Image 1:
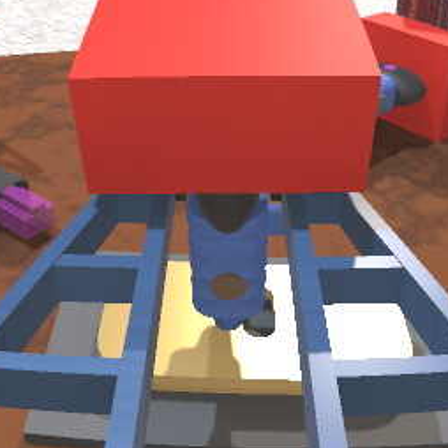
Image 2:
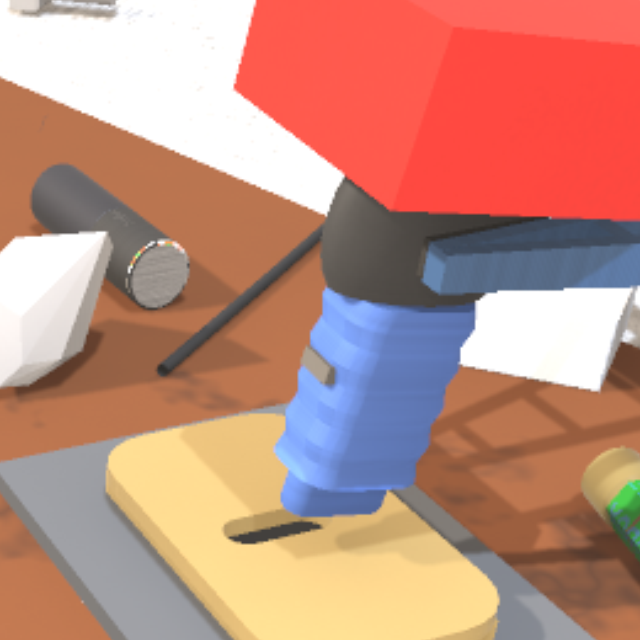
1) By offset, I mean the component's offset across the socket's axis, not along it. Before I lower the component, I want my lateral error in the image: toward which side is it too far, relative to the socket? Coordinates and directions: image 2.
The right.

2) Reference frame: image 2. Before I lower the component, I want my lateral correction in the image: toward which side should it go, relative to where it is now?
The left.

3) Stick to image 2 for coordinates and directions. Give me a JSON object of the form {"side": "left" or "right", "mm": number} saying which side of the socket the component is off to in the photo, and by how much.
{"side": "right", "mm": 7}

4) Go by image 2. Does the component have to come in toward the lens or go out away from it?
out

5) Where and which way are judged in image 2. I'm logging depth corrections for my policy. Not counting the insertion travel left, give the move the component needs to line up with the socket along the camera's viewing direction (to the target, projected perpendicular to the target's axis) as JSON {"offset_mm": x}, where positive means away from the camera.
{"offset_mm": 3}

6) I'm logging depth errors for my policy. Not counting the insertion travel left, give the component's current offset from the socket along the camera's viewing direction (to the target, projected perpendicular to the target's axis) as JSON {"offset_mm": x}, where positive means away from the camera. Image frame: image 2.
{"offset_mm": -3}

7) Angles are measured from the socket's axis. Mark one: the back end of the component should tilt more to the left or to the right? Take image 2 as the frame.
left

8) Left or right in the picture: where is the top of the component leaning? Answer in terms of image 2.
Right

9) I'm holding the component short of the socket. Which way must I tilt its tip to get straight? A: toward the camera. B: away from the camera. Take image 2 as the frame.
B

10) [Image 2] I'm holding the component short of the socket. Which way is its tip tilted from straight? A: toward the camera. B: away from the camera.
A

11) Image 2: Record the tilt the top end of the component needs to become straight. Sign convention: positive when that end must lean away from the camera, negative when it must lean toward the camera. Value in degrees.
-3°
